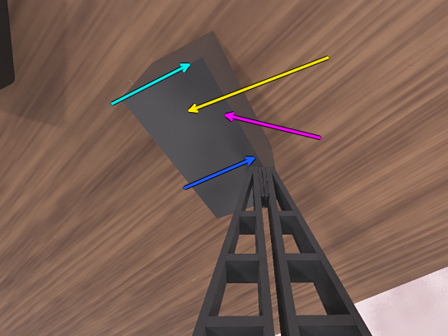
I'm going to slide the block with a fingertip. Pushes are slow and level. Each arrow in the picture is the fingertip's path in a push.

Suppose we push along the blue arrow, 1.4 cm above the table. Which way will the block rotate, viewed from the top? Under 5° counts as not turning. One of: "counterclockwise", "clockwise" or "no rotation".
counterclockwise
